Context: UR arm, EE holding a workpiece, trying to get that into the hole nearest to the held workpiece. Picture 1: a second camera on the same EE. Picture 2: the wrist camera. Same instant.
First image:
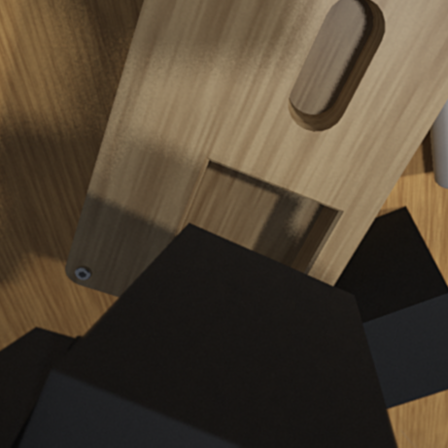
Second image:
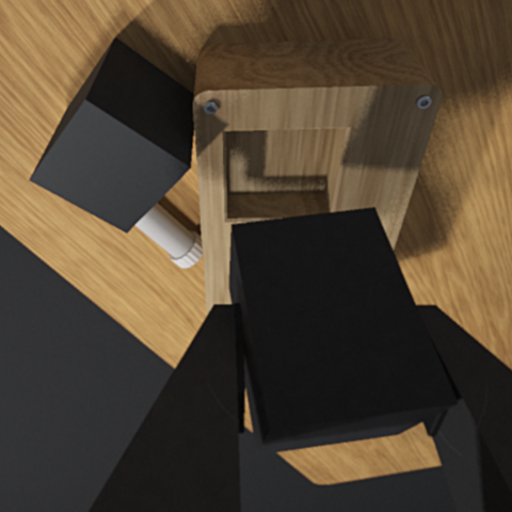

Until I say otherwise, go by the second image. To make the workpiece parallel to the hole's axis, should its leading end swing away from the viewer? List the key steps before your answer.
If it were straight, the workpiece would be seen about 48° from end-on
It's seen about 63° from end-on
Its tail end leans 63 - 48 = 15° away from the viewer, so its leading end points toward the viewer
Final answer: yes

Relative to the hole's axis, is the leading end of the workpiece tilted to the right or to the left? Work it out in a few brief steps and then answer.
Leading end at [293, 251]
30 mm back along its center line: [322, 355]
If it were straight, that would be at [309, 343]
The difference has a component of 11.1 px to the right
At about 4.14 px/mm, that's 11.1 / 4.14 = 2.7 mm
Its tail end leans asin(2.7 / 30) = 5° that way, so its leading end points to the left
Final answer: left

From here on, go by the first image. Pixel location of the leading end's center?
[236, 336]

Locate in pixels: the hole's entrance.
[249, 242]

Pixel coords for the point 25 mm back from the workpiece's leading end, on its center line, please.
[211, 426]

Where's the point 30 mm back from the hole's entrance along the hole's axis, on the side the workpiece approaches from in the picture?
[237, 321]

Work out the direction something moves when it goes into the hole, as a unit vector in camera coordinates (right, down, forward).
[-0.03, -0.40, 0.92]

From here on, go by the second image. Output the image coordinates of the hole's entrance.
[282, 178]

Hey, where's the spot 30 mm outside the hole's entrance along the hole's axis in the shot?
[292, 240]

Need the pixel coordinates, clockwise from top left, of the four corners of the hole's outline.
[225, 132], [347, 129], [331, 218], [227, 220]

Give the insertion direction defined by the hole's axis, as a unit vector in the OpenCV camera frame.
[0.03, -0.64, 0.77]

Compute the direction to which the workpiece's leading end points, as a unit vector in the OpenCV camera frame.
[-0.12, -0.80, 0.59]

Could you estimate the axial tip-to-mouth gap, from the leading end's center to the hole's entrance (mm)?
34.2 mm

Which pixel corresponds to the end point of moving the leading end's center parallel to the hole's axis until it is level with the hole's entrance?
[281, 178]

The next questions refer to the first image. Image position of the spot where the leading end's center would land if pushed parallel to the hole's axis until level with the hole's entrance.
[249, 242]
